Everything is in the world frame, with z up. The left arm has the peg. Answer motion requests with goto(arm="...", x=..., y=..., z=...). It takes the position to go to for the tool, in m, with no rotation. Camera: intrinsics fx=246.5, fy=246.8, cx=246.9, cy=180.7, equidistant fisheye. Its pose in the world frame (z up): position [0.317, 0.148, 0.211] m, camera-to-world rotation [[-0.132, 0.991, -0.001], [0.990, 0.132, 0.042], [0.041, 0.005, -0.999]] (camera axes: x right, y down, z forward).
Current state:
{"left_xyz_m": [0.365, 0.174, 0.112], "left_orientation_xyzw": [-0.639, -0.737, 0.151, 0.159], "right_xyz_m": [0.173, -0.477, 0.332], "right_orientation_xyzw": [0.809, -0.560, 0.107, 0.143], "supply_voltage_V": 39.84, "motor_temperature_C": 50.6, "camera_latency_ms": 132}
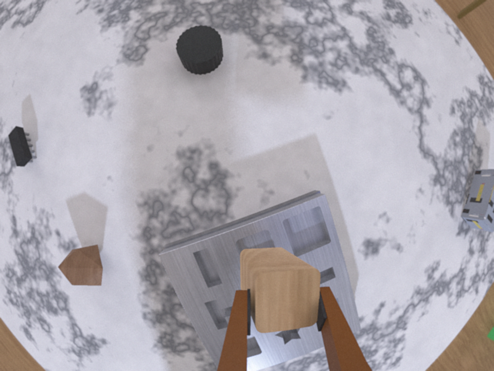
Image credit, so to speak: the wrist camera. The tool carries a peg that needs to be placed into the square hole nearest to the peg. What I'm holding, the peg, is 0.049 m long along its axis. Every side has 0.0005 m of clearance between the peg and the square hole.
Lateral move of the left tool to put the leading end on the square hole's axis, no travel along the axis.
goto(arm="left", x=0.366, y=0.175, z=0.112)

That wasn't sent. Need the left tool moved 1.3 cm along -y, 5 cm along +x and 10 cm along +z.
goto(arm="left", x=0.415, y=0.161, z=0.212)
